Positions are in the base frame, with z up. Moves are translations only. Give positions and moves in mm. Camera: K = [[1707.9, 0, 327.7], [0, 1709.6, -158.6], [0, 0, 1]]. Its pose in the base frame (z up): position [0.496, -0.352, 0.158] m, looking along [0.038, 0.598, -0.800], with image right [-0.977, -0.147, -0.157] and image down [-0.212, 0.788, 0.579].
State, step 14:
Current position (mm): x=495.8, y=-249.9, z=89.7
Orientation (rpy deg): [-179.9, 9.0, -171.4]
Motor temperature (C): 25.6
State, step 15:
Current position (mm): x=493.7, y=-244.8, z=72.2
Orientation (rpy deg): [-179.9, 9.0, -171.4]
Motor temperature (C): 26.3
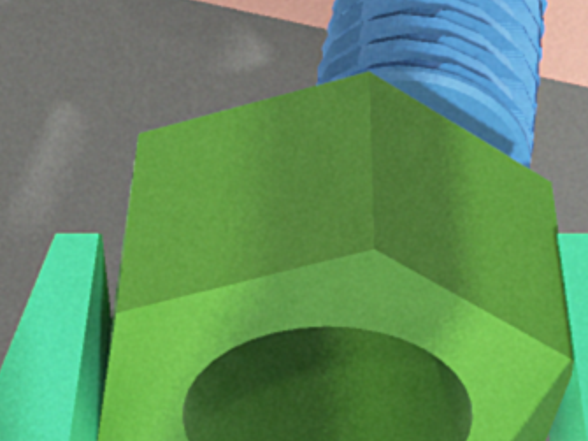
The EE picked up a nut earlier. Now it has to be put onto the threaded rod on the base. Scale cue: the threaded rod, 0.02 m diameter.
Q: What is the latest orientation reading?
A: [-179.9, 9.0, -171.4]
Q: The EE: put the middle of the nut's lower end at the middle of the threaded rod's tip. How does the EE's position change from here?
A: x=-6.1, y=0.6, z=-10.8
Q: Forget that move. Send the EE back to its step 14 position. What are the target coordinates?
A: x=495.8, y=-249.9, z=89.7
